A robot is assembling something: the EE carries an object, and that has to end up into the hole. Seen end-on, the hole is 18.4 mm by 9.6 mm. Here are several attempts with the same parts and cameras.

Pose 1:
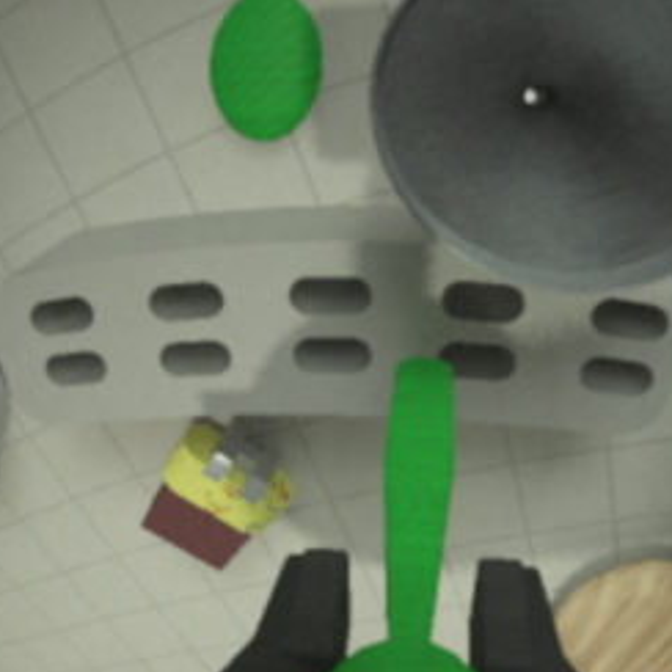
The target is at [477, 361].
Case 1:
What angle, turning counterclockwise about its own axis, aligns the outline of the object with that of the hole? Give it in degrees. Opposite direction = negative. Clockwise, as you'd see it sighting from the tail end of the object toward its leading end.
1

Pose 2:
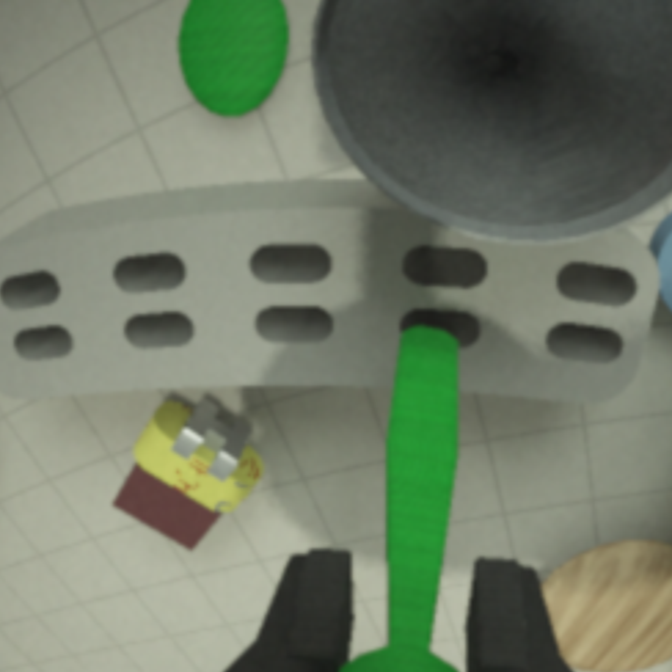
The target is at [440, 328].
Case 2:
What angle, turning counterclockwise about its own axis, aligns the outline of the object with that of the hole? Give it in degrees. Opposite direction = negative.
9

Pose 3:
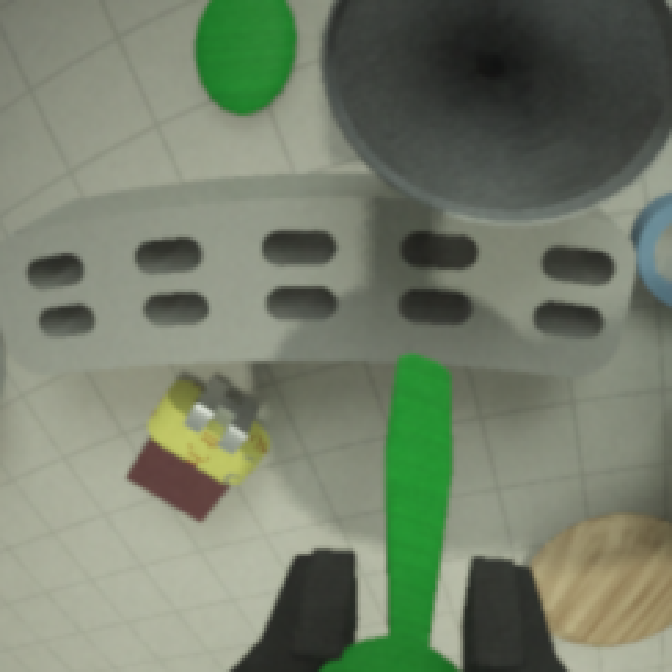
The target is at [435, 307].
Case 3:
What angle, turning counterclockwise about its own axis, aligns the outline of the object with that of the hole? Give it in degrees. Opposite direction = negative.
19

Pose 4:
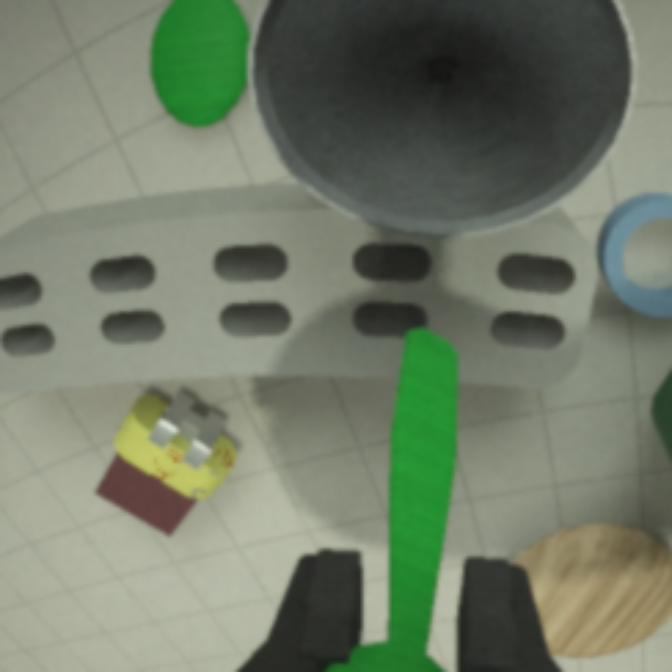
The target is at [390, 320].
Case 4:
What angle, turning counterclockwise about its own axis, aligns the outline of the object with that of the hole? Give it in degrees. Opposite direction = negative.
28

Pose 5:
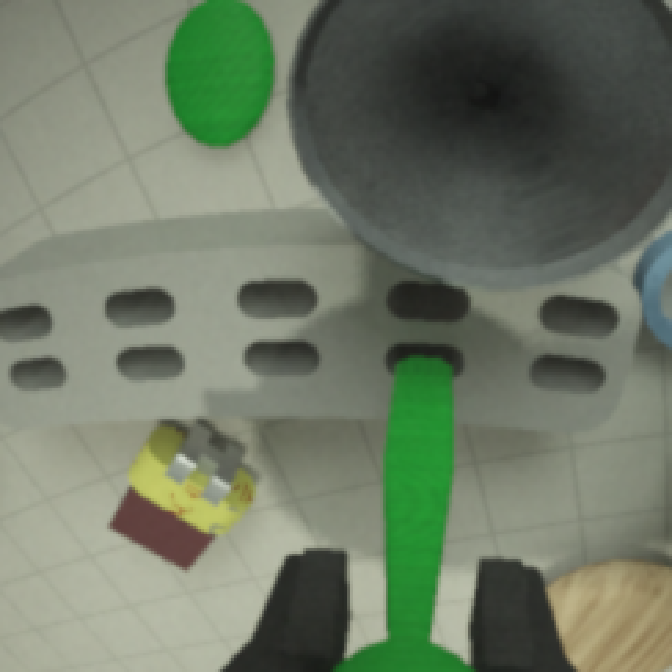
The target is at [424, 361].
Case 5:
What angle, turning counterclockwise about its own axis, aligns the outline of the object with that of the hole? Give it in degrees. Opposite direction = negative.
0

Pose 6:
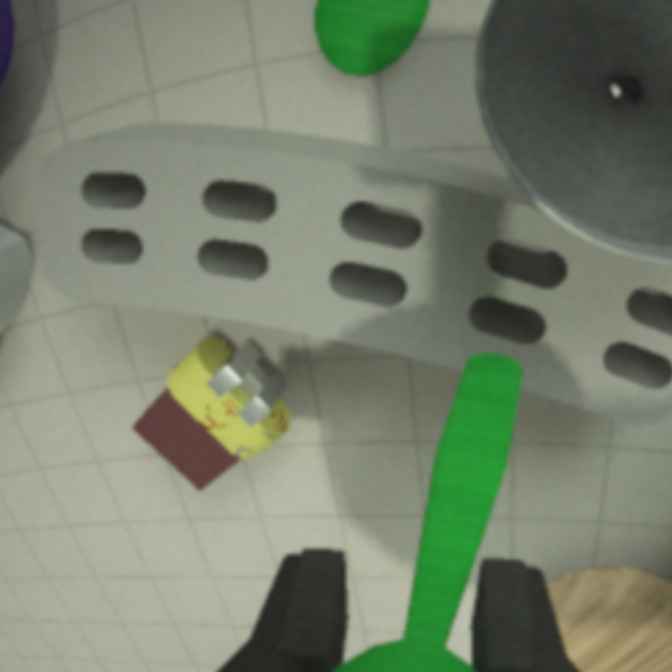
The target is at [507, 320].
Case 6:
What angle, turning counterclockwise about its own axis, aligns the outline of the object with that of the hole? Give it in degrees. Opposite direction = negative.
-10

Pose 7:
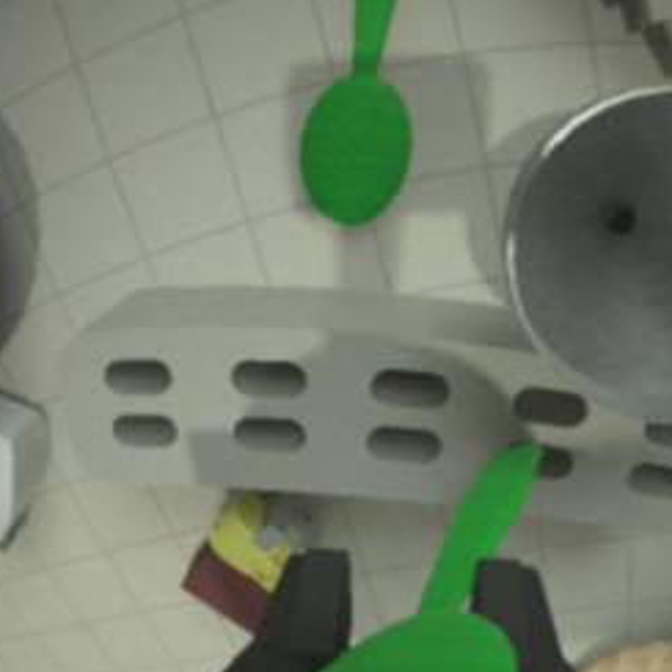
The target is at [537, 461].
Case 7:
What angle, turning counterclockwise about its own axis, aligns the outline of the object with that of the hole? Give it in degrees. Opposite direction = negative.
-27

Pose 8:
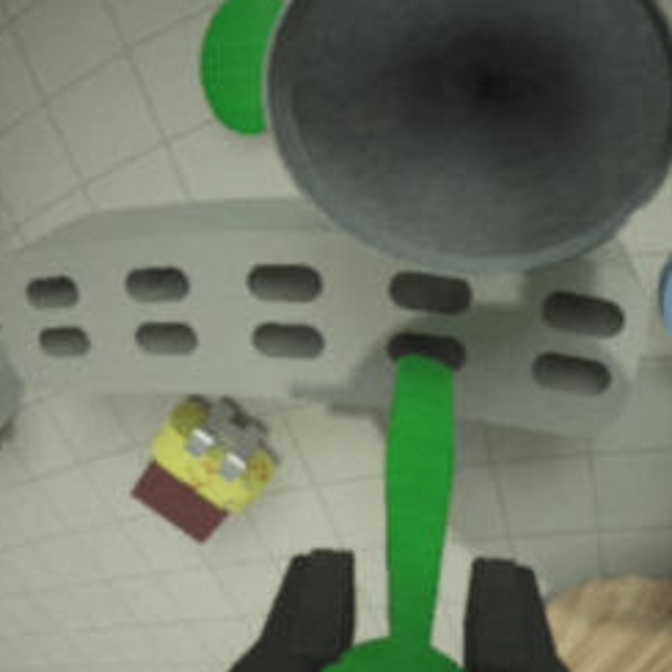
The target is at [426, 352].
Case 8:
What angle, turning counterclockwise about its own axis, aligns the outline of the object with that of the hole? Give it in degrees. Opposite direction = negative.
15
